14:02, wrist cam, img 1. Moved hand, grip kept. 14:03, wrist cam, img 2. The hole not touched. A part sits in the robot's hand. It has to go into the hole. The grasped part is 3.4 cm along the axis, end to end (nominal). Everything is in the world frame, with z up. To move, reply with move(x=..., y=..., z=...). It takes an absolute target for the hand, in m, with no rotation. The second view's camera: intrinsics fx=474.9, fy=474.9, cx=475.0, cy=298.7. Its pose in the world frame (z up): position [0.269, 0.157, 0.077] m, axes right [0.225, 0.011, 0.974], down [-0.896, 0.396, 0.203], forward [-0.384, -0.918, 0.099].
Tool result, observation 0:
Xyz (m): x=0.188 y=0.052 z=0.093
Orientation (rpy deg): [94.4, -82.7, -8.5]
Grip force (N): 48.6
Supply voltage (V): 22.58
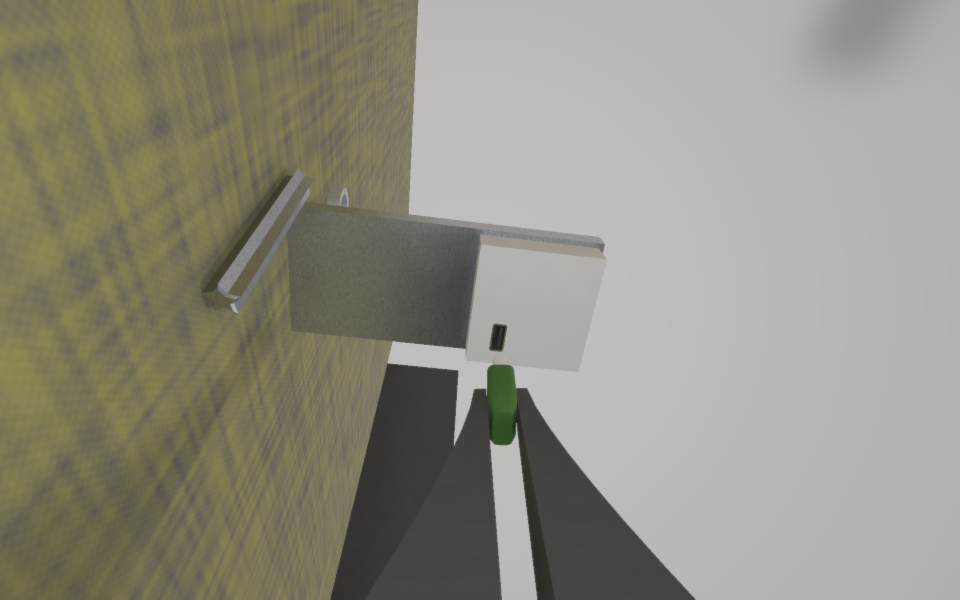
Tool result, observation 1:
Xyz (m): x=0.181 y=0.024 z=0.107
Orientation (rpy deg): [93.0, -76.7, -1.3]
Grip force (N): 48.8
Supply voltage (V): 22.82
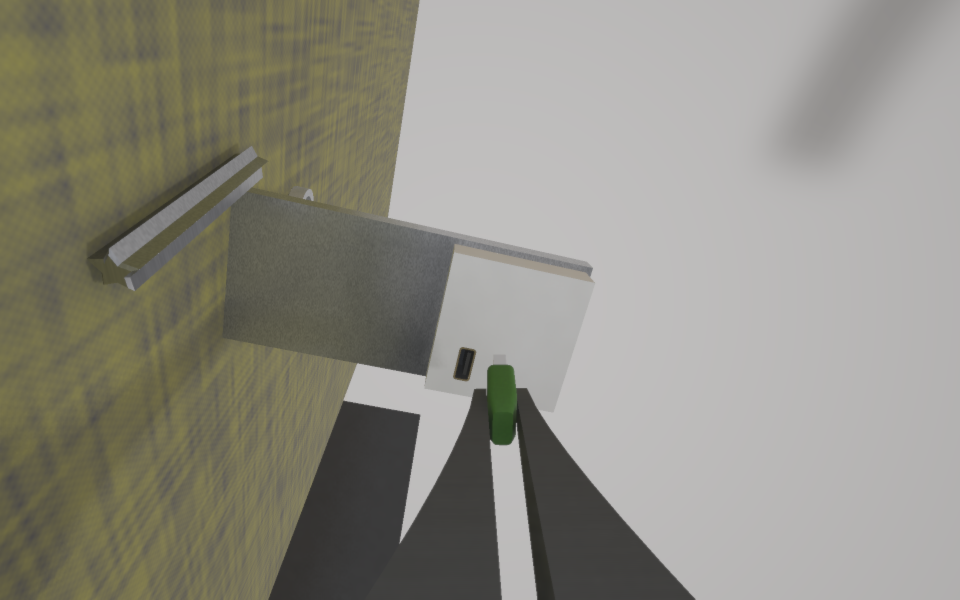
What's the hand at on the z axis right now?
0.107 m

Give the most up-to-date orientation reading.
[93.0, -76.7, -1.3]

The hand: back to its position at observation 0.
move(x=0.188, y=0.052, z=0.093)
